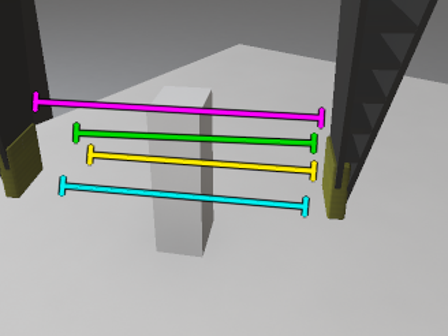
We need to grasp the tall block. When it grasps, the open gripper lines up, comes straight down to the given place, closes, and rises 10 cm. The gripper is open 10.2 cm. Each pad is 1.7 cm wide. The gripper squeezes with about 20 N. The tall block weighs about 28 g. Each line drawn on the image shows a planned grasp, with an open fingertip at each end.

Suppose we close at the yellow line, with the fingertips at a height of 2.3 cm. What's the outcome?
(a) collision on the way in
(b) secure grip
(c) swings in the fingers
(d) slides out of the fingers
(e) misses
b
